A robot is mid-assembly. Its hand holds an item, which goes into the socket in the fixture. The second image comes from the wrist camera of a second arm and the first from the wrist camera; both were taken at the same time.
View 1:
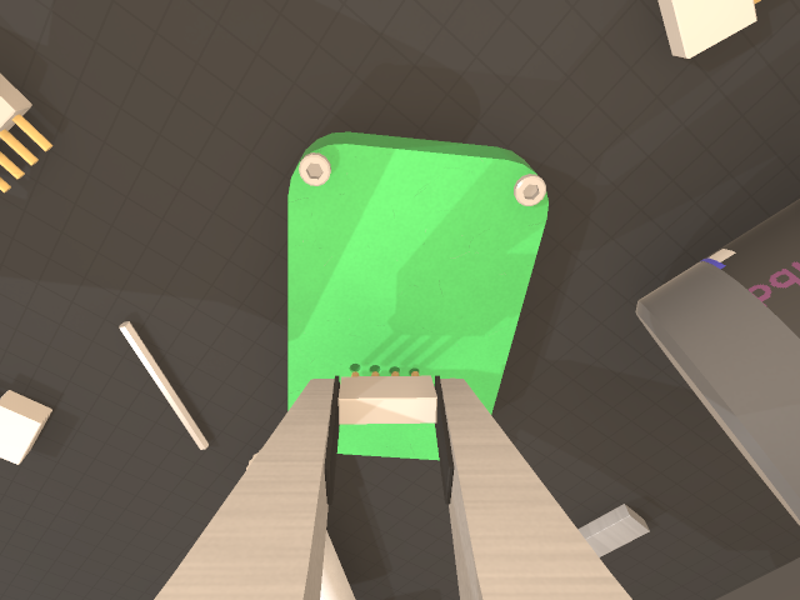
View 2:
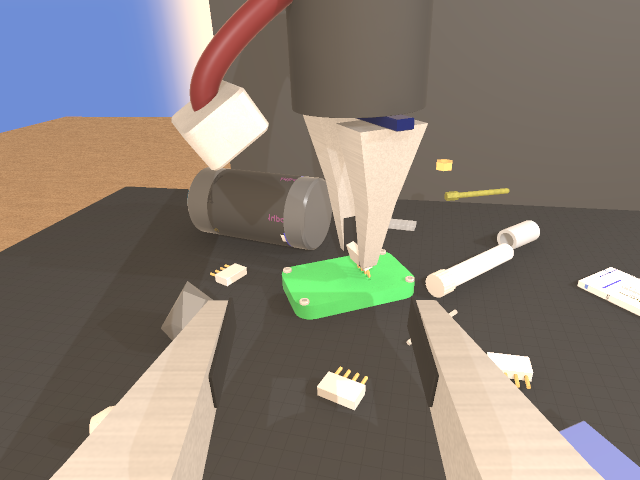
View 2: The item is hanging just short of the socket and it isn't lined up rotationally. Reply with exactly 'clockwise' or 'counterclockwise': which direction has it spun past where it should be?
counterclockwise
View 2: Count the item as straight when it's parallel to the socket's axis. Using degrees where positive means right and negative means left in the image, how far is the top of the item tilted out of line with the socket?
-15°
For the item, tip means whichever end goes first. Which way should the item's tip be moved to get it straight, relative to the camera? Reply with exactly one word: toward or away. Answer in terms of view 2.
toward
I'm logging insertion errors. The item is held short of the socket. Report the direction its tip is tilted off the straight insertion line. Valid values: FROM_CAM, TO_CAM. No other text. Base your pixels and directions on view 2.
FROM_CAM
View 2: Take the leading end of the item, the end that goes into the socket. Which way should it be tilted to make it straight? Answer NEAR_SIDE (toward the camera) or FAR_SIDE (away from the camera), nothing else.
NEAR_SIDE
